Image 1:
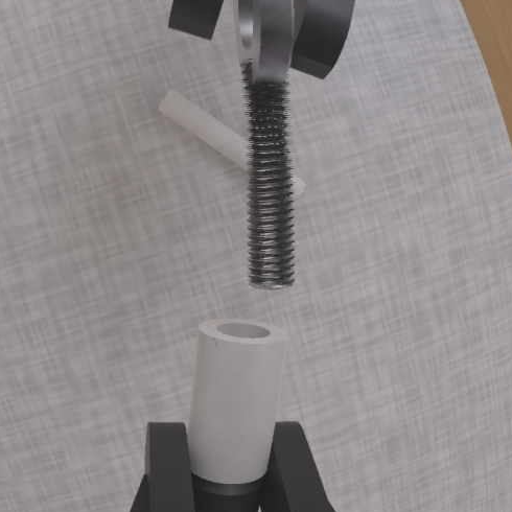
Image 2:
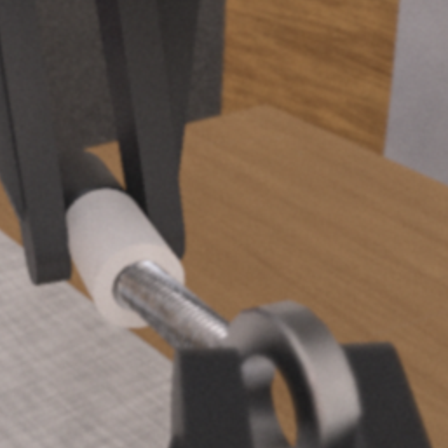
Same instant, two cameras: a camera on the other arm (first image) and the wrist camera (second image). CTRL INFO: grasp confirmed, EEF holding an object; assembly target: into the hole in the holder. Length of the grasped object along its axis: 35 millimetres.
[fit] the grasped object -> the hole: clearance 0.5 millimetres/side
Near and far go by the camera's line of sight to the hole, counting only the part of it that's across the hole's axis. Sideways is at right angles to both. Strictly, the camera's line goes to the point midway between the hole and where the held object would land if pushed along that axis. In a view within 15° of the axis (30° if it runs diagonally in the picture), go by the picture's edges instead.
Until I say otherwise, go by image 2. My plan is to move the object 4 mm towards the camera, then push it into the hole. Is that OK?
Not yet. That move goes the wrong way. Swing the object's tail end 8° left, pivoting on its tip. Move the object 4 mm away from the camera. Then slide it straight in.
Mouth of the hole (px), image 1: (243, 330)
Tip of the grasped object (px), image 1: (270, 283)
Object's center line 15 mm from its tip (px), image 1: (268, 133)
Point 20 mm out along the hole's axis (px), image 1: (258, 146)
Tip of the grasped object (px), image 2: (140, 282)
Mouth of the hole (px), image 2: (139, 286)
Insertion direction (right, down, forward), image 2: [-0.21, -0.23, 0.95]
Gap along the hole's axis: 6 mm
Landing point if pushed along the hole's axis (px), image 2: (124, 257)
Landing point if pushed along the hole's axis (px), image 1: (264, 340)
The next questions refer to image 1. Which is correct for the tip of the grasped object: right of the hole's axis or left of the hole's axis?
Right
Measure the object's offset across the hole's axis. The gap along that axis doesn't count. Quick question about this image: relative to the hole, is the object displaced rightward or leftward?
It's displaced rightward.
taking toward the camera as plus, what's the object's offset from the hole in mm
+3 mm
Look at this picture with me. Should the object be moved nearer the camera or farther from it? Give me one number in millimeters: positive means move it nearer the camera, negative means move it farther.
-3 mm
